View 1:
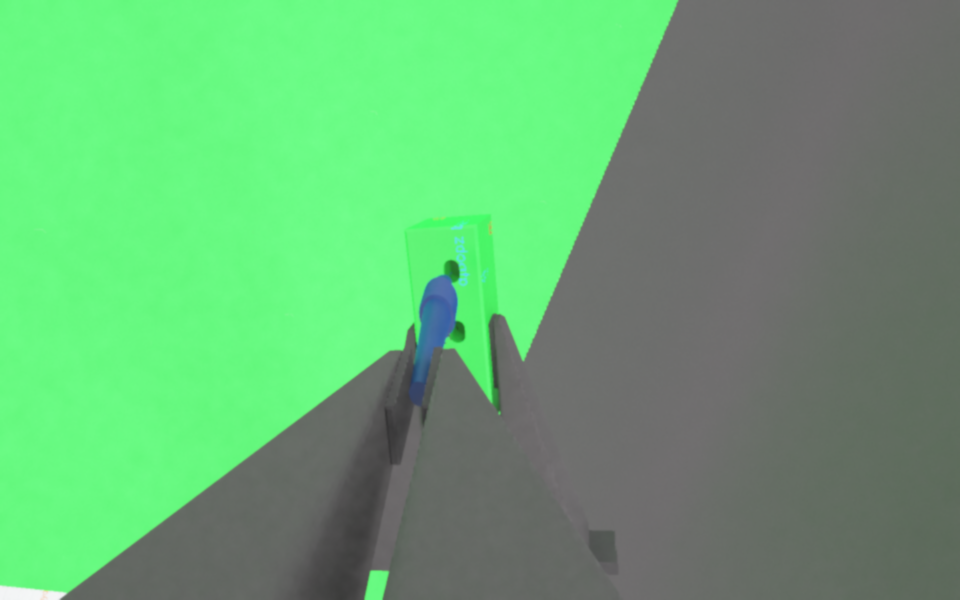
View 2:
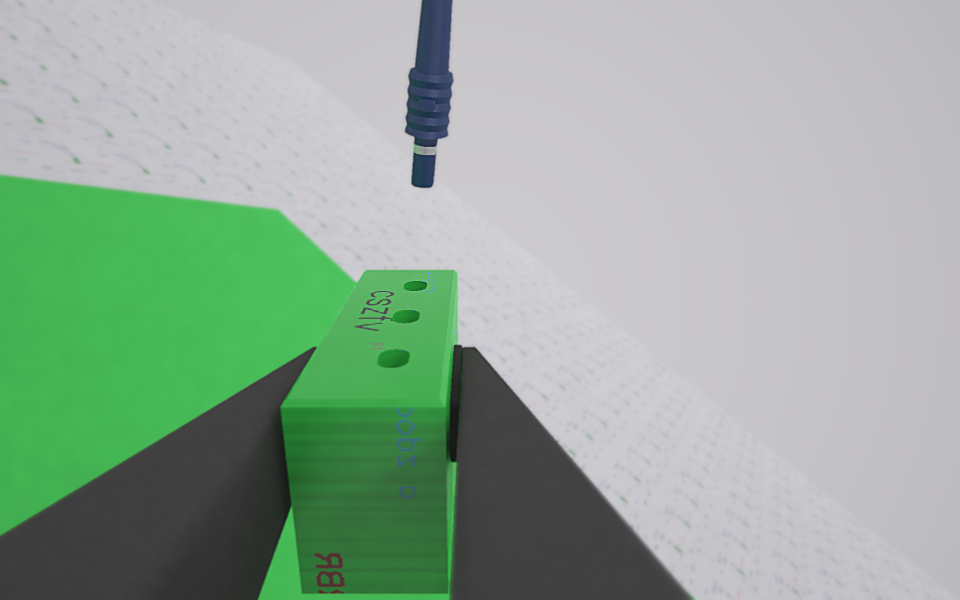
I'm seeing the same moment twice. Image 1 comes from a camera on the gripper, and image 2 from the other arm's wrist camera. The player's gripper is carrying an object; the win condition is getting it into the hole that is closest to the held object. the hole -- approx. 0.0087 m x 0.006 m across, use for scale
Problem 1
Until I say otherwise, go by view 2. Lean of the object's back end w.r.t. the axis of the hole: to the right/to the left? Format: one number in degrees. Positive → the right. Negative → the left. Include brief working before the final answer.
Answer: Tip at (422, 183)
30 mm back along its center line: (432, 53)
If it were straight, that would be at (418, 52)
The difference has a component of 13.6 px to the right
At about 4.42 px/mm, that's 13.6 / 4.42 = 3.1 mm
Its back end leans asin(3.1 / 30) = 6° that way, so its tip points to the left
Answer: 6

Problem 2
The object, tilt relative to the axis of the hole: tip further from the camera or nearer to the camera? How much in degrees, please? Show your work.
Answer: If it were straight, the object would be seen about 82° from end-on
It's seen about 74° from end-on
Its back end leans 82 - 74 = 8° nearer to the camera, so its tip points further from the camera
Answer: 8° further

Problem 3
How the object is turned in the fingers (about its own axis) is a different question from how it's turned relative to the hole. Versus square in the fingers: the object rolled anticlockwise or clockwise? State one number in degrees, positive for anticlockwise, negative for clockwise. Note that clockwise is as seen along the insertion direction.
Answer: 3
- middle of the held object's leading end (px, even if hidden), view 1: (443, 286)
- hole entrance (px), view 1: (451, 271)
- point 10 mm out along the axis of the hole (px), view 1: (446, 276)
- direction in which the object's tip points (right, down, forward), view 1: [0.03, -0.35, 0.94]
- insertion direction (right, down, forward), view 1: [0.16, -0.23, 0.96]
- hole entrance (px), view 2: (415, 285)
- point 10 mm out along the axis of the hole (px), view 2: (414, 248)
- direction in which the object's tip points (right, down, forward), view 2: [-0.12, 0.89, 0.44]
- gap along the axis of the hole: 26.2 mm
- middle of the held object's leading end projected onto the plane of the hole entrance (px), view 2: (425, 285)
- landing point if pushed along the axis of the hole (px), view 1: (458, 271)

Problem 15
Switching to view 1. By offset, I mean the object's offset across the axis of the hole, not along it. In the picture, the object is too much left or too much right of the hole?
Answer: Too much right

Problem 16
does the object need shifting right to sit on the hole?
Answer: no
